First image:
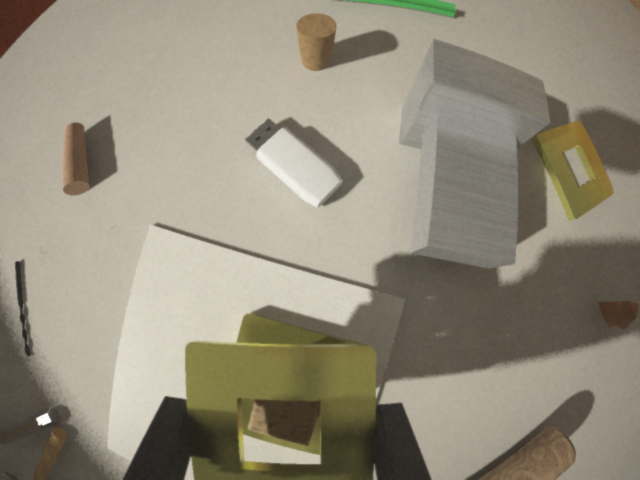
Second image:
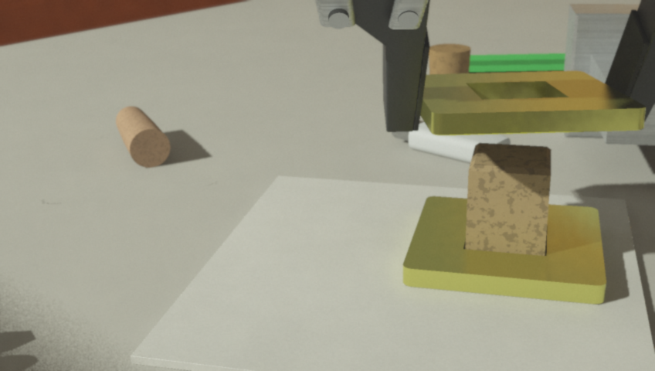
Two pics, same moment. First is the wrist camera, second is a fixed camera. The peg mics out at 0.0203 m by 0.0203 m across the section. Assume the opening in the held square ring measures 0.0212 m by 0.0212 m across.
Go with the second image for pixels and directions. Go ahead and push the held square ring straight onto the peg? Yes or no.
No. Tilt the held square ring's rear end 4° towards the camera, pivoting on its leading end. Roll it 16° clockwise, as seen from its rear end. Then slide it straight on.
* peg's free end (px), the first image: x=285, y=413
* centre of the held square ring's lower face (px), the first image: x=280, y=430
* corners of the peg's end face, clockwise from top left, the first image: x=264, y=380, x=320, y=395, x=305, y=443, x=251, y=428
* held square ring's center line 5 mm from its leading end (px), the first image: x=279, y=437
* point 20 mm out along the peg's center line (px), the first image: x=278, y=442
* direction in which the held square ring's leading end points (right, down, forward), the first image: [-0.03, 0.22, 0.98]
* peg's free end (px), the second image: x=511, y=155
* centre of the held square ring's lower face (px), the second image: x=514, y=110
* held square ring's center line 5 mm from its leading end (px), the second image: x=515, y=90
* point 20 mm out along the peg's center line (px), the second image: x=515, y=80
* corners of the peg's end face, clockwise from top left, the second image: x=479, y=142, x=546, y=146, x=546, y=169, x=474, y=164
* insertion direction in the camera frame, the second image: [0.02, 0.93, 0.36]
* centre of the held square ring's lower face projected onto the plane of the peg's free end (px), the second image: x=511, y=155
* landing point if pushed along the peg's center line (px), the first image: x=284, y=414
